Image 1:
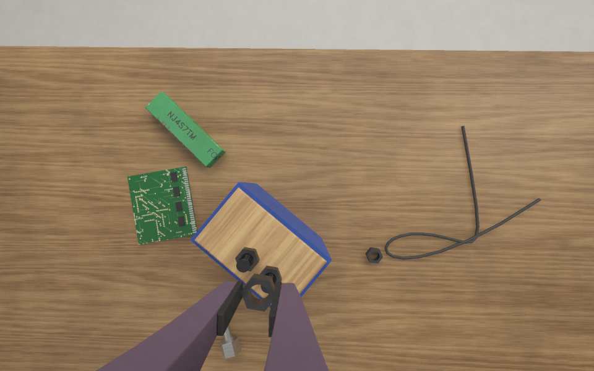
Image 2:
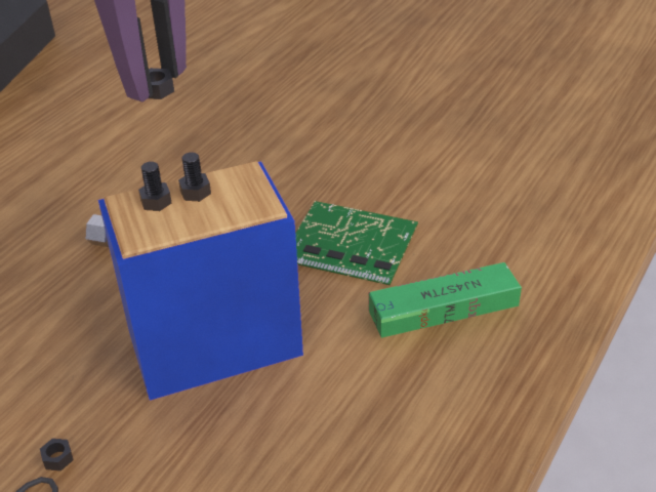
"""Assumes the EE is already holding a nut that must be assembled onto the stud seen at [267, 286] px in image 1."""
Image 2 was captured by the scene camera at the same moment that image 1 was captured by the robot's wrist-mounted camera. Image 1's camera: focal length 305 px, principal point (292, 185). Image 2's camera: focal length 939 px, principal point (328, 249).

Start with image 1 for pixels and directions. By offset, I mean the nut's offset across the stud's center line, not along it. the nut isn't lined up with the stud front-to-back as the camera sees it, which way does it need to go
back, away from the camera
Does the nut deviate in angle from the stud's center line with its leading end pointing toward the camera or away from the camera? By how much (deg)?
0.0 deg
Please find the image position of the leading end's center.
(260, 289)
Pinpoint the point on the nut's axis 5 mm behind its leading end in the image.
(258, 293)
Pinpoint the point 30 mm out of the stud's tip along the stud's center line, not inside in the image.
(261, 307)
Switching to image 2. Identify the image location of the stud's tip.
(149, 166)
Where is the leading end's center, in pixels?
(157, 91)
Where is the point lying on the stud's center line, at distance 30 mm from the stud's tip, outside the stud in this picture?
(138, 107)
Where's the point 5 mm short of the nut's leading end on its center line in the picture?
(155, 80)
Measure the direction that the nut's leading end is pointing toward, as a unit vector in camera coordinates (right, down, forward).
[0.03, 0.76, 0.65]
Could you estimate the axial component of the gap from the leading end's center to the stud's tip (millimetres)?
42.2 mm
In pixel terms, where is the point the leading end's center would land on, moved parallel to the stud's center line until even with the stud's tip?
(171, 175)
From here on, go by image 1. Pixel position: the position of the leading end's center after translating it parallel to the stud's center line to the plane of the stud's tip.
(269, 264)
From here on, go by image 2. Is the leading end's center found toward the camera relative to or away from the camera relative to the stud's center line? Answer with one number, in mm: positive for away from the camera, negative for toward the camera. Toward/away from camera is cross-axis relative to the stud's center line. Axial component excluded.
-9.5
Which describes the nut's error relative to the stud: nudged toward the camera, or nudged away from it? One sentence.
It's nudged toward the camera.
